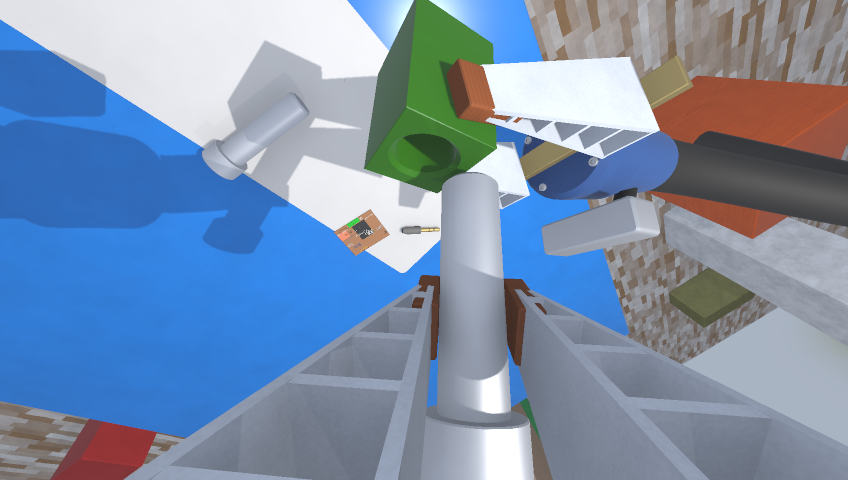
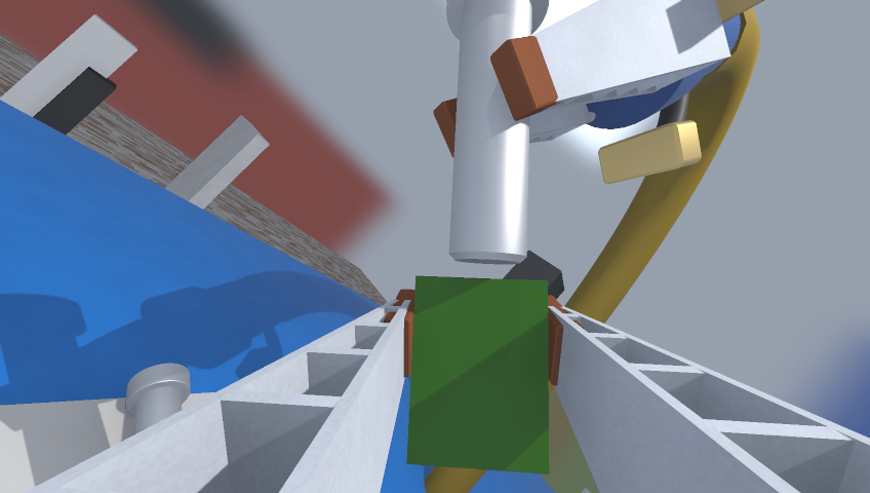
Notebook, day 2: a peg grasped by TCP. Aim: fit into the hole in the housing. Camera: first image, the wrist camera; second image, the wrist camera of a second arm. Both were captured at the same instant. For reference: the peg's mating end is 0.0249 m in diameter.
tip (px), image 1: [469, 185]
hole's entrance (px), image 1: [424, 158]
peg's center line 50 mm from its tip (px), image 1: [471, 297]
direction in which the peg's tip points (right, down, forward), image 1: [0.04, -0.94, 0.35]
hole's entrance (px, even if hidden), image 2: [476, 279]
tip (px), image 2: [486, 261]
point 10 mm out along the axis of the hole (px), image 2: [477, 254]
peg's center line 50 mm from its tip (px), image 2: [492, 117]
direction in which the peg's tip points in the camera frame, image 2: [-0.06, 0.99, -0.11]
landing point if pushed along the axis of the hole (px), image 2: [486, 278]
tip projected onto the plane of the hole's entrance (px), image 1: [469, 174]

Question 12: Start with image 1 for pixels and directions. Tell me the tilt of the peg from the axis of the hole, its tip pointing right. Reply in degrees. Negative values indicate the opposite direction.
-1

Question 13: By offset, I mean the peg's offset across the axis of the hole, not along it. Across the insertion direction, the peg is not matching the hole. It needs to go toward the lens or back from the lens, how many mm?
Toward the lens, 11.8 mm.

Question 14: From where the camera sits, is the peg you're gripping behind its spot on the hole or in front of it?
Behind

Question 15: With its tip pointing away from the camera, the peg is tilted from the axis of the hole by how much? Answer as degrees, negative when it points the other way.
+1

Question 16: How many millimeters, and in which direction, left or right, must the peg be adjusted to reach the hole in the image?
20.0 mm, left

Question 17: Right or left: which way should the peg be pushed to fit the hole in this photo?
It should be pushed to the left.
